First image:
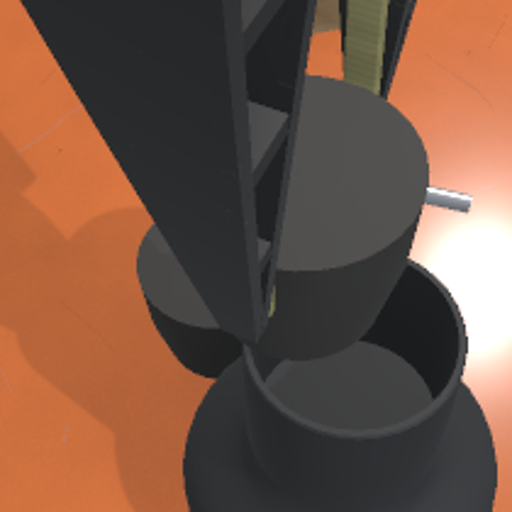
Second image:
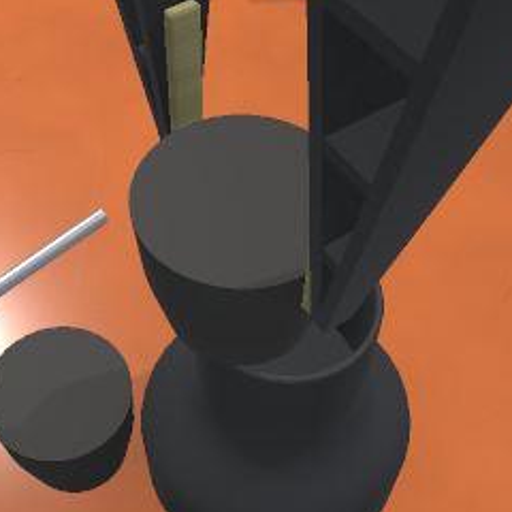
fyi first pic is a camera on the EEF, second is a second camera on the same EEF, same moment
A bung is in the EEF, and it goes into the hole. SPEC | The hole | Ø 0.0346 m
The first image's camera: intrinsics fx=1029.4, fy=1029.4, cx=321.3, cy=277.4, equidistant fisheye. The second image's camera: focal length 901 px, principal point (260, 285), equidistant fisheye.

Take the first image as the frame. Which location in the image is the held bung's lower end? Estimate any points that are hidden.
(298, 287)

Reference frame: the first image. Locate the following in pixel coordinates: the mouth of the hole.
(354, 335)

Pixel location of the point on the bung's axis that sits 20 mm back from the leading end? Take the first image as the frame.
(299, 210)

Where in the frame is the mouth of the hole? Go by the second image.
(288, 297)

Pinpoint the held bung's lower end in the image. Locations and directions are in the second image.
(240, 301)

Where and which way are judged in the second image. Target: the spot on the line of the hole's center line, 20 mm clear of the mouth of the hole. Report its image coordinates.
(294, 233)

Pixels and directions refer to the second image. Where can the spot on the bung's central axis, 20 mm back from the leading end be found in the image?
(241, 234)

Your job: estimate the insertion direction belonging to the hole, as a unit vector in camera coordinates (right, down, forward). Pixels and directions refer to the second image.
[-0.03, 0.57, 0.82]

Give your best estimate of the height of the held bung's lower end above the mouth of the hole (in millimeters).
6.5

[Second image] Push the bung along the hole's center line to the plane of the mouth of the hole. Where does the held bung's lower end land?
(240, 319)

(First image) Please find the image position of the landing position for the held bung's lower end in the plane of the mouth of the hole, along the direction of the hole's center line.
(297, 309)

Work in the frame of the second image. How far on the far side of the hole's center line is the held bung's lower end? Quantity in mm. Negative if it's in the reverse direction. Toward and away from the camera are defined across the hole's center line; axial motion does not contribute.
-5.9

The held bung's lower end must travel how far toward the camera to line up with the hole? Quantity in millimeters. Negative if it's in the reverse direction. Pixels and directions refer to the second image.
-5.9
